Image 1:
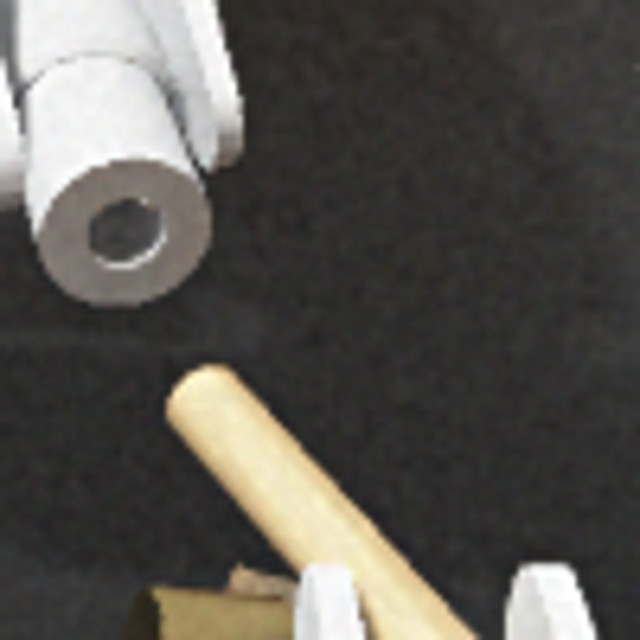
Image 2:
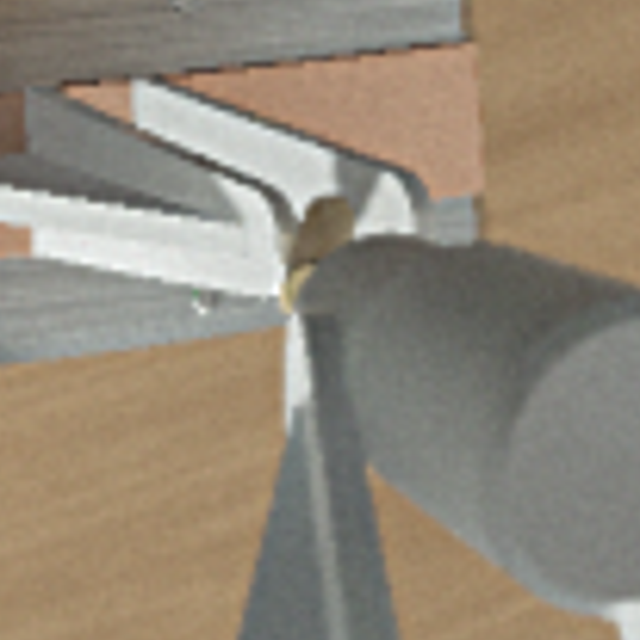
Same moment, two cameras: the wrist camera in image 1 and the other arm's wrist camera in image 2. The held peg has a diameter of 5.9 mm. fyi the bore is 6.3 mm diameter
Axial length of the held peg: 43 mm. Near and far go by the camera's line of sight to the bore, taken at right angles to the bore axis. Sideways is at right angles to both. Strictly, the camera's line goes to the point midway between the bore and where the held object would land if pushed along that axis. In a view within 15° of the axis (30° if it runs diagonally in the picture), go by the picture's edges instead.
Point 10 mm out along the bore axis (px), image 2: (346, 308)
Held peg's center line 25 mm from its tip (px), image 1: (386, 608)
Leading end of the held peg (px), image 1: (199, 395)
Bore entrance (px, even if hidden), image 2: (384, 329)
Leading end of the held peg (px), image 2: (313, 293)
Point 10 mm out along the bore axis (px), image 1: (148, 301)
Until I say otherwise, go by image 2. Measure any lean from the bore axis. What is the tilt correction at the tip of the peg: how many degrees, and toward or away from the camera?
14° away from the camera
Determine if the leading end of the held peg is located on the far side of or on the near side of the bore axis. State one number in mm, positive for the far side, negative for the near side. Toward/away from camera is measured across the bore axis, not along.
1
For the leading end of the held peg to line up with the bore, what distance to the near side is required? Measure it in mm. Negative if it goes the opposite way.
1
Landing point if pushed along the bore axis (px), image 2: (399, 339)
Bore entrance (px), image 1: (125, 233)
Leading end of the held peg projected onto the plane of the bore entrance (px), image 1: (138, 223)
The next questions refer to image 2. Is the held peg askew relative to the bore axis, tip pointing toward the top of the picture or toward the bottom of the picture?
Down
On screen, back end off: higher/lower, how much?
Higher, 10°
